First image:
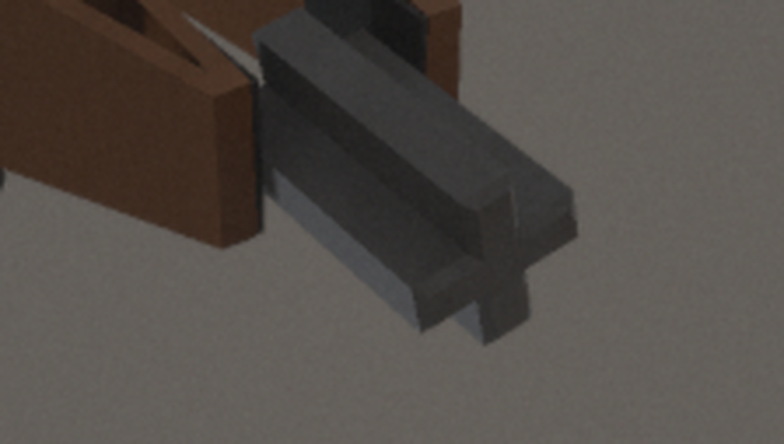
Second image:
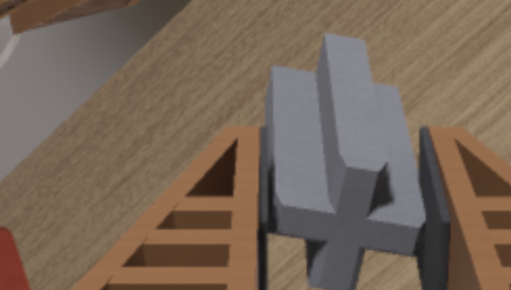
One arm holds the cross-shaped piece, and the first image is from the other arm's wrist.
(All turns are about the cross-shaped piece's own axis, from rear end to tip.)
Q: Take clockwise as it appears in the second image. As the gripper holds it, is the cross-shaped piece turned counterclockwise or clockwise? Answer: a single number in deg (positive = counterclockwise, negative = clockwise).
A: -11
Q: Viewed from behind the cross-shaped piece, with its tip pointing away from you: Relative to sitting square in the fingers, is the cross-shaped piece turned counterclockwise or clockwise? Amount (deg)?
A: 11 degrees clockwise
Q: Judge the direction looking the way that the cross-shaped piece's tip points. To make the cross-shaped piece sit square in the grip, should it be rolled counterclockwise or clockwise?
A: Counterclockwise
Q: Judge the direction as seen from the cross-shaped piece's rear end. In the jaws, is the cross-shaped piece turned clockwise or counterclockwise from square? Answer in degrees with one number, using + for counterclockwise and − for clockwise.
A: -11
